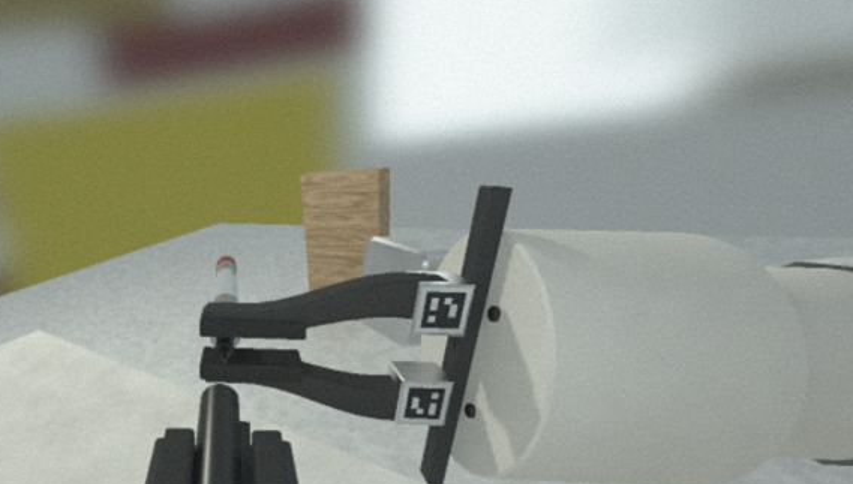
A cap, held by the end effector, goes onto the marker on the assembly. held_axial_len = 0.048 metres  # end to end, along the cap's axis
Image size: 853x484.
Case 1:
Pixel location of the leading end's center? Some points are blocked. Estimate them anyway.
[219, 399]
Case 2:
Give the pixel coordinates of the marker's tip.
[224, 360]
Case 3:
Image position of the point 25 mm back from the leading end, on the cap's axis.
[217, 465]
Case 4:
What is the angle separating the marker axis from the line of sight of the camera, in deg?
26°
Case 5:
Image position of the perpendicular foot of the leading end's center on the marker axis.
[223, 399]
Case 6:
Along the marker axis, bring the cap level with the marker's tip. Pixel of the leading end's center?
[221, 360]
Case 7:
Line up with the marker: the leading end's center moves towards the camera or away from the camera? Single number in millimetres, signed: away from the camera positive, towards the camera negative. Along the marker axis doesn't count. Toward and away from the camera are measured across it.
-0.1
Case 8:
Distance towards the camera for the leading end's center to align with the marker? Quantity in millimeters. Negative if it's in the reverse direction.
0.1
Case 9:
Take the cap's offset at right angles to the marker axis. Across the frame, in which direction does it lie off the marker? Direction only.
left
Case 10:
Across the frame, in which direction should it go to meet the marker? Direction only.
right
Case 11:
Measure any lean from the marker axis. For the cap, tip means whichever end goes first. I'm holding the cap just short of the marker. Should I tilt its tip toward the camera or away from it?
Away from the camera.
